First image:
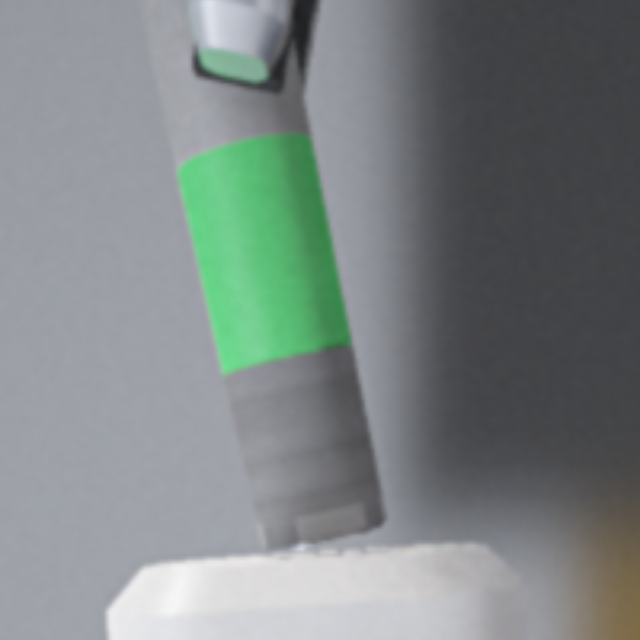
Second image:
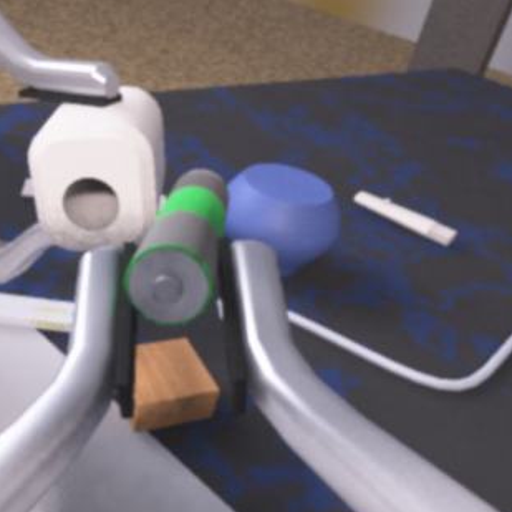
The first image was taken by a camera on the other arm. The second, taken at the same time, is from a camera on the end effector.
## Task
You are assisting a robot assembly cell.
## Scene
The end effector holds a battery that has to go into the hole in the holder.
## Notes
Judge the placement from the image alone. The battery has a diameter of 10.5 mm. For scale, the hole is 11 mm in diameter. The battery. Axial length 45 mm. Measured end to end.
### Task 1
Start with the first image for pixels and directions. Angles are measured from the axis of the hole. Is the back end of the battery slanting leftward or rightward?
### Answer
It slants leftward.
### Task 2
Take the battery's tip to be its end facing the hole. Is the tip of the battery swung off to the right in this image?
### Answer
Yes.
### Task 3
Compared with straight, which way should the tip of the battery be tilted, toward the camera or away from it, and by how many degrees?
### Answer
Toward the camera, 4°
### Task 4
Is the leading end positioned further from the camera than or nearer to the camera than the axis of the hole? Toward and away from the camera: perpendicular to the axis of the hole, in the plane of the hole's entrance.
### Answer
Further
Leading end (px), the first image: (326, 538)
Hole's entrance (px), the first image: (345, 553)
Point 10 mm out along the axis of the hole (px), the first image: (335, 393)
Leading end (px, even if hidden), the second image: (201, 197)
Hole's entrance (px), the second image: (90, 204)
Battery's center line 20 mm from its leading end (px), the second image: (189, 228)
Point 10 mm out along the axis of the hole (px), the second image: (81, 227)
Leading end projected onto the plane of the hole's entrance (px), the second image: (201, 195)
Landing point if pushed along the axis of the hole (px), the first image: (326, 549)
